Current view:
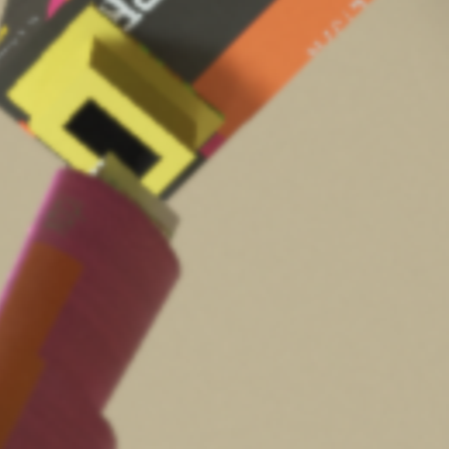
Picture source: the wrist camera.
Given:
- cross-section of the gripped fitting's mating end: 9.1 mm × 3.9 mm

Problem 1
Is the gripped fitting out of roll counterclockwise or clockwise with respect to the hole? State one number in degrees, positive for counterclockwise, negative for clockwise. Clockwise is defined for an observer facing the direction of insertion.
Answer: +1
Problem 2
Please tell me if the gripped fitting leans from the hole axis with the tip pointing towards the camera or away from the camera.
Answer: Away
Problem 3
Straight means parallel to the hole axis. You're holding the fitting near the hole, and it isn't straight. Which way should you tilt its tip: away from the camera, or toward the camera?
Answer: toward
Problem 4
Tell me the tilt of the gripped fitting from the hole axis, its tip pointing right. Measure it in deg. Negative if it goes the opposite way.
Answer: +8
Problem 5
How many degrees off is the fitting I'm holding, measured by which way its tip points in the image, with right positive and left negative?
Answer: 8°
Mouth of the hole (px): [111, 142]
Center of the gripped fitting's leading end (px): [131, 198]
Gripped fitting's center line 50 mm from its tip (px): [14, 428]
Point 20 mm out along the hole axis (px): [100, 234]
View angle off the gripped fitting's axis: 21 deg
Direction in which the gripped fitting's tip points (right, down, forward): [0.23, -0.41, 0.88]
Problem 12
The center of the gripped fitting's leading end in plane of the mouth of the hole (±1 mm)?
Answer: No
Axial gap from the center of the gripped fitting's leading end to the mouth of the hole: 0.0109 m
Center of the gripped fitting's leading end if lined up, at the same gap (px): [105, 190]
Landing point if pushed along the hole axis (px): [136, 149]
